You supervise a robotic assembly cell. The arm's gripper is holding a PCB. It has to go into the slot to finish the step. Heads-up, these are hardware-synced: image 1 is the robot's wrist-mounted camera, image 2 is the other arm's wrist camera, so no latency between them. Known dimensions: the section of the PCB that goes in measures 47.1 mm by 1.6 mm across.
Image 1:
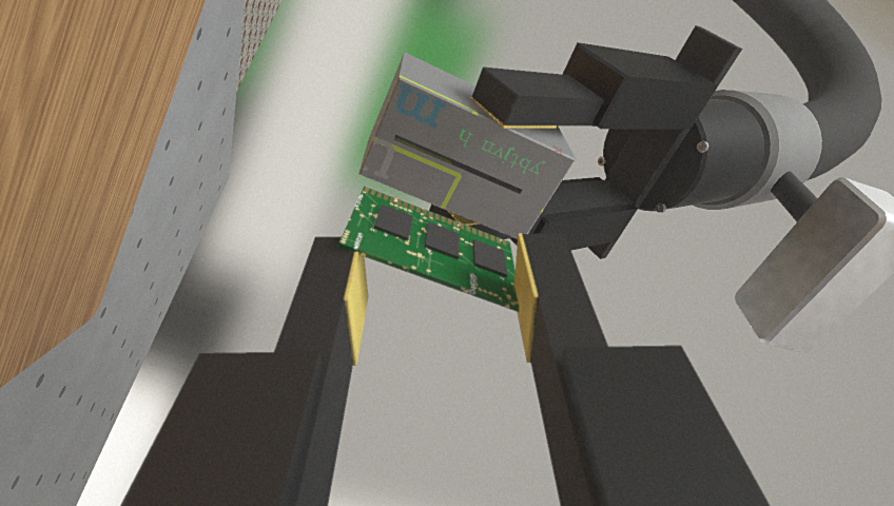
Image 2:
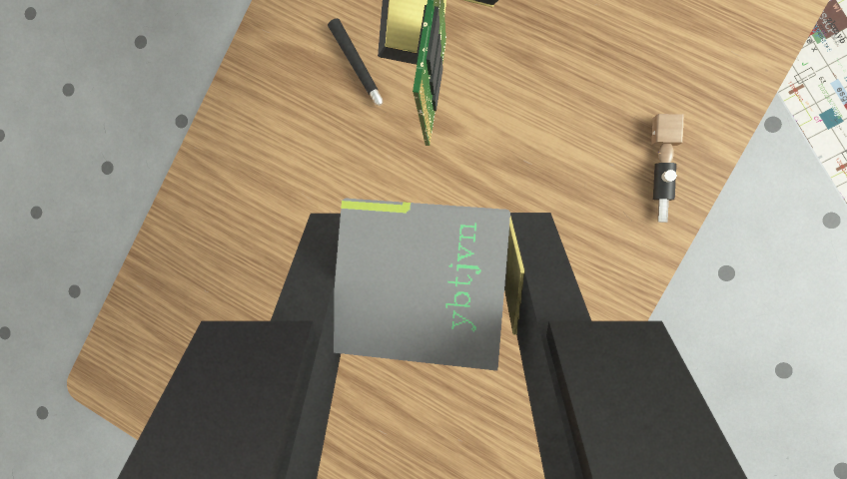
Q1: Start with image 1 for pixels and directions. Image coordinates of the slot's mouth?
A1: (460, 165)
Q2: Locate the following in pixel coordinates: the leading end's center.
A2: (437, 216)
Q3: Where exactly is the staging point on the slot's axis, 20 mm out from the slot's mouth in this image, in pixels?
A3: (462, 191)
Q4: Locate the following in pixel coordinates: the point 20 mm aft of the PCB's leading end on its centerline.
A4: (435, 246)
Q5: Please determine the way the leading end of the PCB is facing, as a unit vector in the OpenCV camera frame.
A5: [0.02, -0.47, 0.88]
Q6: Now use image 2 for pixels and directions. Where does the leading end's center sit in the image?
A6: (422, 123)
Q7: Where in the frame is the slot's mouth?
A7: (439, 216)
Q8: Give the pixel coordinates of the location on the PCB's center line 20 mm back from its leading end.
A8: (433, 57)
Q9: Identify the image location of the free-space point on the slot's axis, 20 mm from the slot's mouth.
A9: (445, 144)
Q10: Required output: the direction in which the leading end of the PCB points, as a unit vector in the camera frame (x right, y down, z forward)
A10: [-0.15, 0.98, -0.08]
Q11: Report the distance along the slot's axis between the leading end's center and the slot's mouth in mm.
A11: 27 mm
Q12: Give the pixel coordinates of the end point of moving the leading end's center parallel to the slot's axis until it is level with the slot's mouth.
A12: (414, 215)
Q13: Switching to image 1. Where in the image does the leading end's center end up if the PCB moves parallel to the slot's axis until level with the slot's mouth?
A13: (437, 178)
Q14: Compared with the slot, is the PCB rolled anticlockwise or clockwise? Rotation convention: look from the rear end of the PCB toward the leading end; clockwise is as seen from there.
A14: Anticlockwise
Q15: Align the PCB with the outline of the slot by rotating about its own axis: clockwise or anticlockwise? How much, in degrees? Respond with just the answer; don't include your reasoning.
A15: 3° clockwise
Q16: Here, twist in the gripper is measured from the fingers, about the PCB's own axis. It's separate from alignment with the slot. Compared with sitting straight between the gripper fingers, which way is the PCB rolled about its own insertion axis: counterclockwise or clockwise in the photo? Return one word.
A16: clockwise
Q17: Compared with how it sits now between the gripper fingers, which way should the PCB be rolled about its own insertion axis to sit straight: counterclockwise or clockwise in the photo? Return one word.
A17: counterclockwise
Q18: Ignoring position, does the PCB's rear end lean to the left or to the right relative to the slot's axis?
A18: Left
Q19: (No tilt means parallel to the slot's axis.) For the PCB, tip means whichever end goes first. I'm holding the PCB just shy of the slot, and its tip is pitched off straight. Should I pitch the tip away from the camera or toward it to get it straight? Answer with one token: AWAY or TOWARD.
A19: TOWARD
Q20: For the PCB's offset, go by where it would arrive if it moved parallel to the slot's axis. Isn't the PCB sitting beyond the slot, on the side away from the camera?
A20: Yes
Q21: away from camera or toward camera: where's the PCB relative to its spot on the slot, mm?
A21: away from camera, 4 mm
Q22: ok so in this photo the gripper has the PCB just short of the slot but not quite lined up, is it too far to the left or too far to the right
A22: too far to the left
